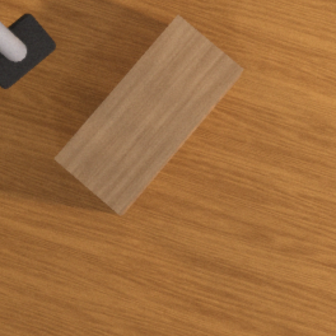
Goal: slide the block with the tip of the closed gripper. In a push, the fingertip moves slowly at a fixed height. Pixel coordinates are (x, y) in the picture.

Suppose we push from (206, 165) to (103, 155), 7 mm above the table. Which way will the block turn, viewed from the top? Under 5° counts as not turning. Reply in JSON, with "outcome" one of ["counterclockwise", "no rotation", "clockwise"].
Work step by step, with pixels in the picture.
In the picture, it goes mostly left.
The center of mass is at (149, 117).
The push's line passes below the center of mass.
Pushing left, below the center of mass, turns it clockwise.
Answer: {"outcome": "clockwise"}
